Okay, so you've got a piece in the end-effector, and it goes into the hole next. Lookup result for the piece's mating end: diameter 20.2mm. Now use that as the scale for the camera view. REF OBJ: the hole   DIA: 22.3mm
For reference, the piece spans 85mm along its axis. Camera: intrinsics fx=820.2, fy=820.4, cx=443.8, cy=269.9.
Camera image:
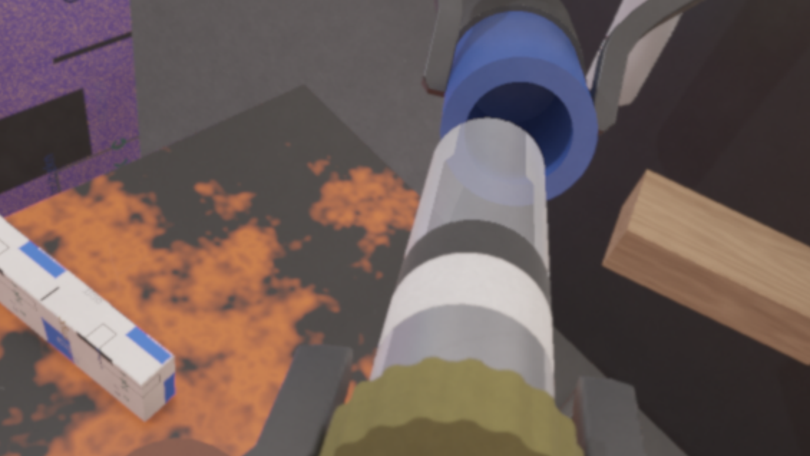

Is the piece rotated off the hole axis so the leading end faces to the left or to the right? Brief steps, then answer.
Leading end at [487, 171]
50 mm back along its center line: [470, 318]
If it were straight, that would be at [487, 326]
The difference has a component of 16.5 px to the left
At about 7.9 px/mm, that's 16.5 / 7.9 = 2.1 mm
Its tail end leans asin(2.1 / 50) = 2° that way, so its leading end points to the right
Answer: Right
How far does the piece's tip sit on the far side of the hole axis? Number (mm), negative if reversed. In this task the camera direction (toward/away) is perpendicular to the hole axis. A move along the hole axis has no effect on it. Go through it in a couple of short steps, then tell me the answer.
Leading end at [487, 171], hole at [518, 134]
Gap along the axis ≈ 22.8 mm
Pushed straight in, it lands at [487, 126]
Its miss has a component of 9.6 px nearer to the camera
Scale that way ≈ 4.66 px/mm
Offset = 9.6 / 4.66 = 2.1 mm
Answer: -2.1
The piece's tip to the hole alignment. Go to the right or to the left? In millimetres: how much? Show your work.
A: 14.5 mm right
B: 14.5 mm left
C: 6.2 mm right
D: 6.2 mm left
Leading end at [487, 171], hole at [518, 134]
Gap along the axis ≈ 22.8 mm
Pushed straight in, it lands at [487, 126]
Its miss has a component of 30.5 px to the left
Scale that way ≈ 4.92 px/mm
Offset = 30.5 / 4.92 = 6.2 mm
Answer: C
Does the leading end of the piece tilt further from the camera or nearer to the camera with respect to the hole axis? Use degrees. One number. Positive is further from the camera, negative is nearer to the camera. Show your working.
If it were straight, the piece would be seen about 23° from end-on
It's seen about 22° from end-on
Its tail end leans 23 - 22 = 1° nearer to the camera, so its leading end points further from the camera
Answer: 1
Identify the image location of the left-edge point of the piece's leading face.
[437, 172]
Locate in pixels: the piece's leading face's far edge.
[490, 216]
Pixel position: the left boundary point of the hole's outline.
[464, 137]
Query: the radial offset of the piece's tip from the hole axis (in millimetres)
6.5
